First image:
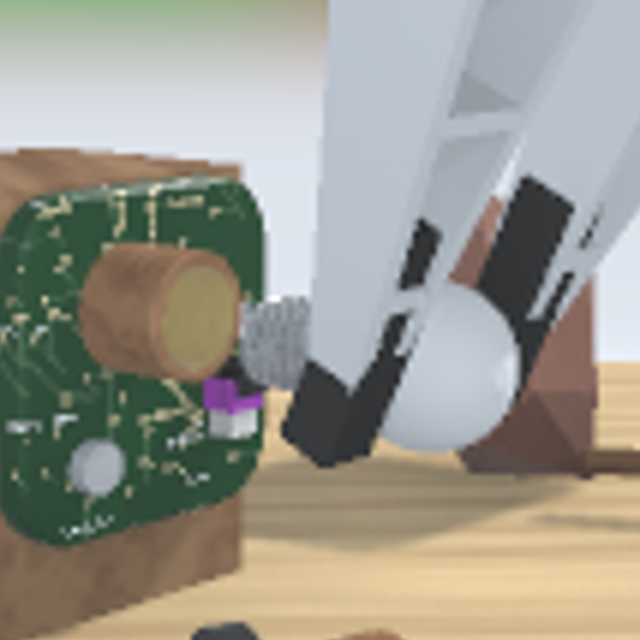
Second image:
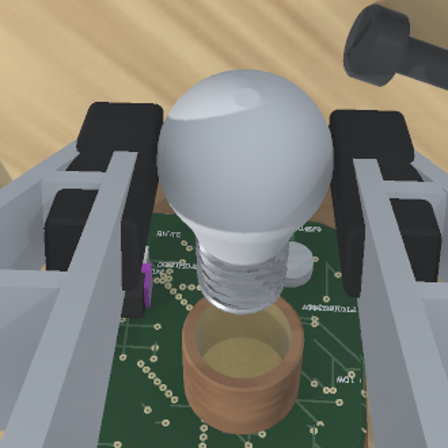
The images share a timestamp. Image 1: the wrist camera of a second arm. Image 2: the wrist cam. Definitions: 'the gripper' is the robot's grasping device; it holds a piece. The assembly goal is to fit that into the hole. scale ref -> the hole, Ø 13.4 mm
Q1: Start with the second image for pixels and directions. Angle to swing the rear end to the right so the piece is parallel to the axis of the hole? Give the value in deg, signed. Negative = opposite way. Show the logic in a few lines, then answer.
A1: Leading end at (241, 278)
30 mm back along its center line: (246, 129)
If it were straight, that would be at (246, 129)
The difference has a component of 0.0 px to the right
At about 8.93 px/mm, that's 0.0 / 8.93 = 0.0 mm
Its rear end leans asin(0.0 / 30) = 0° that way
Final answer: 0
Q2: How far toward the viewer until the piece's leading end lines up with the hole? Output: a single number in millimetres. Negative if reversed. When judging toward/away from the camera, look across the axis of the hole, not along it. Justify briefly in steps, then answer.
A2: The second image: leading end at (241, 278), hole at (243, 334)
The first image: leading end at (270, 340), hole at (199, 317)
Let g be the gap along the axis, d the offset away from the second image's camera, and s the offset to the right in the second image
s ≈ -0.5 mm
In the second image it looks 7.4 mm out along the axis: 0.51 g + 0.86 d = 7.4
In the first image it looks 9.2 mm out along the axis: 0.74 g + 0.17 d - 0.65 s = 9.2
Solving: g = 11.6 mm, d = 1.7 mm
Final answer: 1.7
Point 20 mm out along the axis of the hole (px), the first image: (320, 335)
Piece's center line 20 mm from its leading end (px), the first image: (397, 360)
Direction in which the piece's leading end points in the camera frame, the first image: [-0.79, -0.07, 0.61]
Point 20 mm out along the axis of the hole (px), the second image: (246, 252)
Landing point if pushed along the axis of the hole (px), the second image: (240, 324)
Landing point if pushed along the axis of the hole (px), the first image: (201, 330)
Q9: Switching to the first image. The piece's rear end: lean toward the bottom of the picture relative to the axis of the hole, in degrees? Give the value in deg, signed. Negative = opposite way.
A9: 0
